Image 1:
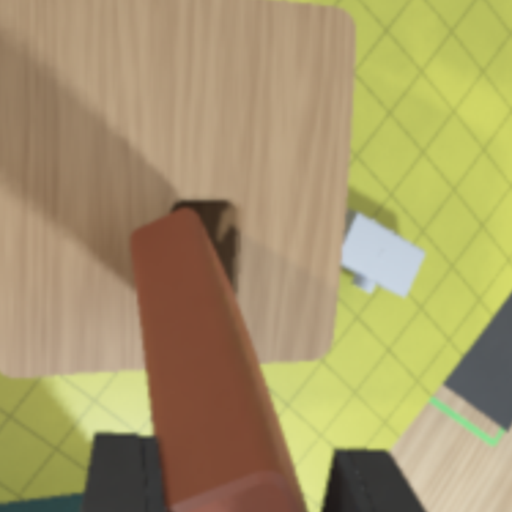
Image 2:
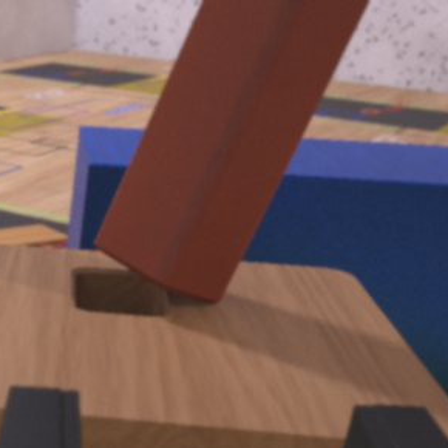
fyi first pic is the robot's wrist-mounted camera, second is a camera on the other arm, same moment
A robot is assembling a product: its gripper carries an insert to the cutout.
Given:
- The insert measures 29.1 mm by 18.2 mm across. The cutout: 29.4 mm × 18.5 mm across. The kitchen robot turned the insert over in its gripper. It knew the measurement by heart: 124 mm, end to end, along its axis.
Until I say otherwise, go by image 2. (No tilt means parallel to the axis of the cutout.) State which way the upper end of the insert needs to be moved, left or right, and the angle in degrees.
Left, 17.0 degrees
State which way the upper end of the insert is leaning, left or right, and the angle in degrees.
Right, 17.0 degrees
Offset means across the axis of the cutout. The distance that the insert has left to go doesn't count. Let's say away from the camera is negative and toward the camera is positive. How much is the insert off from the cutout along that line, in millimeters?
-2.6 mm
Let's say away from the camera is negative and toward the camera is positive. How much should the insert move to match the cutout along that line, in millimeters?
+2.6 mm
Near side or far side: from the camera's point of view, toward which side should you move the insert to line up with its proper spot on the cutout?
Near side
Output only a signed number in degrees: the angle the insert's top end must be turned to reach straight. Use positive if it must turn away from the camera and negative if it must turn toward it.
-9.8
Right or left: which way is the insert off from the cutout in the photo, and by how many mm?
Right, 6.8 mm
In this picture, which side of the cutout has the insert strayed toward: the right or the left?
It has strayed toward the right.
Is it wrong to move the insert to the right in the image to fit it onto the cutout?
Yes
